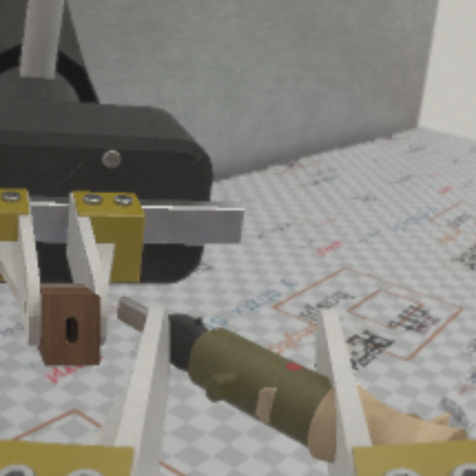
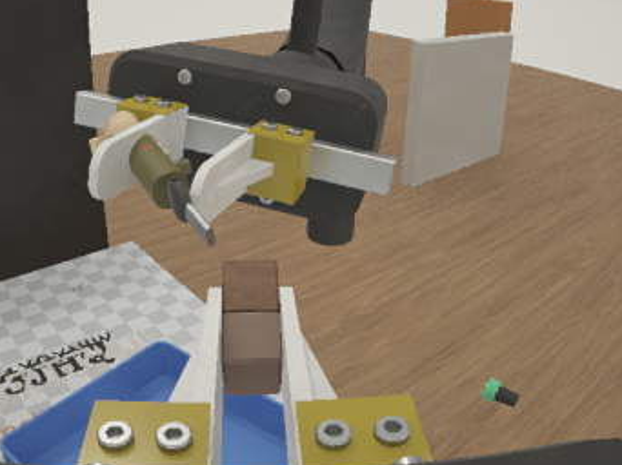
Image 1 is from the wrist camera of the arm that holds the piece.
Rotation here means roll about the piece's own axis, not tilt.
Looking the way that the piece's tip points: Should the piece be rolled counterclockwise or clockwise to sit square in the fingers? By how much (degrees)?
13° counterclockwise

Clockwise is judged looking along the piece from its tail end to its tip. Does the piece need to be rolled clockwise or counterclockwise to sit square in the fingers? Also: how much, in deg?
13° counterclockwise
